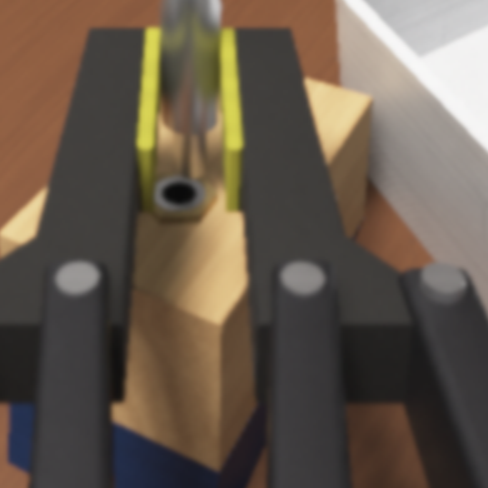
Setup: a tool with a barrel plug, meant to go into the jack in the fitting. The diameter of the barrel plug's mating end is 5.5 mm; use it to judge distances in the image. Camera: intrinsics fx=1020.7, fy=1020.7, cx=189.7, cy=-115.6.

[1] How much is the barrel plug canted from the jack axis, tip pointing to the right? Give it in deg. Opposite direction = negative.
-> 0
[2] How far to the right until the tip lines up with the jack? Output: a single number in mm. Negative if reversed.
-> -2
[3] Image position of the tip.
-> [190, 172]
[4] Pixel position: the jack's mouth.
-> [179, 193]
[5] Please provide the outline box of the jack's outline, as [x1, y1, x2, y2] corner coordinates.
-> [161, 181, 196, 205]
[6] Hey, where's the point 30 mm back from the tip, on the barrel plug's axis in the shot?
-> [190, 16]
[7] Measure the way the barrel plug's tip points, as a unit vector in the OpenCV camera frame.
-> [0.00, 0.93, 0.37]
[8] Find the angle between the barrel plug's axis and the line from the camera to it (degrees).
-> 53°
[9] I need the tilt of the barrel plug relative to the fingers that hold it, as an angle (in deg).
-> 90°
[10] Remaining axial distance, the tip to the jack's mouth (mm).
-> 3 mm
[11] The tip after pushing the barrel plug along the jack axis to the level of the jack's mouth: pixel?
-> [190, 184]
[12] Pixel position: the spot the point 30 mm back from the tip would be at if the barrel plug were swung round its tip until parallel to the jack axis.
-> [190, 16]
